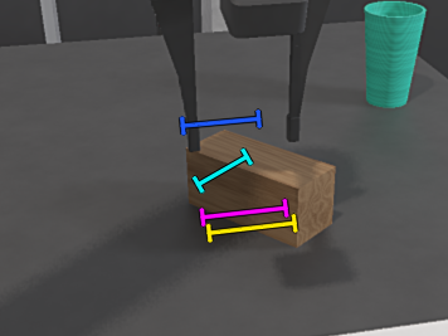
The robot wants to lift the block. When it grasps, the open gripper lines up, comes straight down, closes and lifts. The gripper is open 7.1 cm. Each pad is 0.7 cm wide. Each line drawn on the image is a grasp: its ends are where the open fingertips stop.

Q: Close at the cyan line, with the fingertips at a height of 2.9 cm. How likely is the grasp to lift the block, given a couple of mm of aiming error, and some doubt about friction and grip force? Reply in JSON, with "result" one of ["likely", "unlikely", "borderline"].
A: {"result": "likely"}
